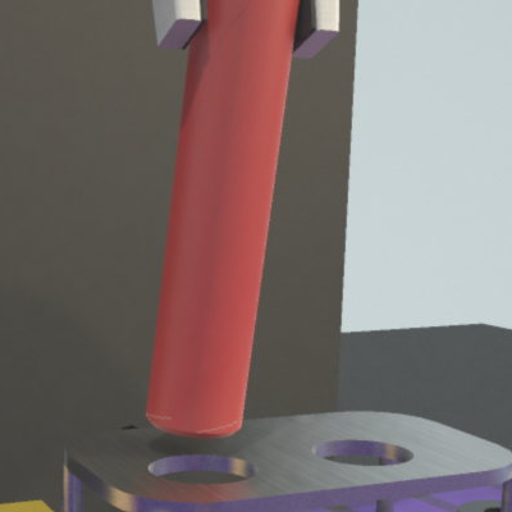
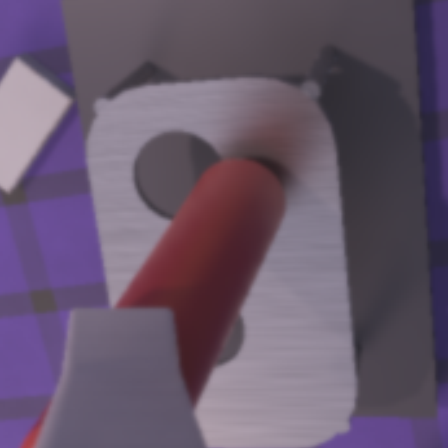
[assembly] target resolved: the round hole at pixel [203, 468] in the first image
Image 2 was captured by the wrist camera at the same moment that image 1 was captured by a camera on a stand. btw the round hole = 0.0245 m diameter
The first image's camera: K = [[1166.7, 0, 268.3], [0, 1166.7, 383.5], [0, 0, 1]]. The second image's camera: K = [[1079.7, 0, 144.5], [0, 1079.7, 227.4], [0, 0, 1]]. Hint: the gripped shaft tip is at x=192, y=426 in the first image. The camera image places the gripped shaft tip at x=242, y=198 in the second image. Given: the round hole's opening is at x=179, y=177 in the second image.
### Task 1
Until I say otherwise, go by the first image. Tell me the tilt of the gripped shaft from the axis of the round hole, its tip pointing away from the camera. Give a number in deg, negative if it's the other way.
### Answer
1.3
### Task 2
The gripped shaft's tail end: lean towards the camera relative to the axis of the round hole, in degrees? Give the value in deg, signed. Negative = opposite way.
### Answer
1.3
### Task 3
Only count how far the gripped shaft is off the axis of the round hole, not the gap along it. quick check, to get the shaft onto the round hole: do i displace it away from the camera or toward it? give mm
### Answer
toward the camera, 17 mm
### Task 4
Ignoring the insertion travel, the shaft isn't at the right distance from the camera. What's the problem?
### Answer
It's too far from the camera.
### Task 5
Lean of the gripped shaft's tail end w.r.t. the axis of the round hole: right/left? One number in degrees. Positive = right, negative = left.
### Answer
5.5
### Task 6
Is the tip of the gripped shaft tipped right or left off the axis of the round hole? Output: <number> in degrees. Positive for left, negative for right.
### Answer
5.5
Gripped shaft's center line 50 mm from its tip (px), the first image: x=219, y=215
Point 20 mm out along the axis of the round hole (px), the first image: x=206, y=380
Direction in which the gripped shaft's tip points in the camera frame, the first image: [-0.14, 0.97, 0.21]
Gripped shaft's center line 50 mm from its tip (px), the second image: x=187, y=294
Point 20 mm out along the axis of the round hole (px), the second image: x=160, y=202
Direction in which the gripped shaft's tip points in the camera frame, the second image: [0.30, -0.42, 0.86]
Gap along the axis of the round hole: 5 mm
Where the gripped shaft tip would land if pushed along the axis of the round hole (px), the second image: x=245, y=191
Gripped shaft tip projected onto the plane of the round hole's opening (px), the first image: x=192, y=449
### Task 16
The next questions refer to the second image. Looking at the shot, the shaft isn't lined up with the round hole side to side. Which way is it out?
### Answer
Right
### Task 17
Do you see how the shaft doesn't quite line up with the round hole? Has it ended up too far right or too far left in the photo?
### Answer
It's ended up too far right.
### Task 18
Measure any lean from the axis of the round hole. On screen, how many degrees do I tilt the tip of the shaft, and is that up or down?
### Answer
4.9°, down
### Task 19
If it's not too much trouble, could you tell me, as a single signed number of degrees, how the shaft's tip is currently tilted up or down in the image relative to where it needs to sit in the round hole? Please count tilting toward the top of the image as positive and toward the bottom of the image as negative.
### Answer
+4.9°
